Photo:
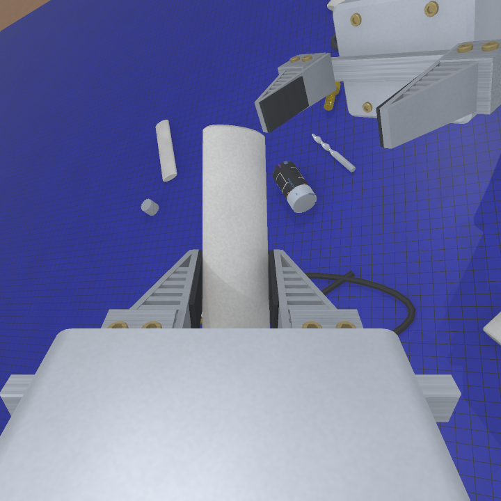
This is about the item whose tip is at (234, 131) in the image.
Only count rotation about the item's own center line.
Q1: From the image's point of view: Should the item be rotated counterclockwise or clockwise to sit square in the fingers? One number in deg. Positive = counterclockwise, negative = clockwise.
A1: 20
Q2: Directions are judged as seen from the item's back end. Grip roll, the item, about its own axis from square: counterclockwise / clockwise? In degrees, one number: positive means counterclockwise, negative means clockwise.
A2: -20
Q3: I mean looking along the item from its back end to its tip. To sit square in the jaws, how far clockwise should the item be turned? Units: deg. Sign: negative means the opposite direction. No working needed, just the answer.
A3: -20
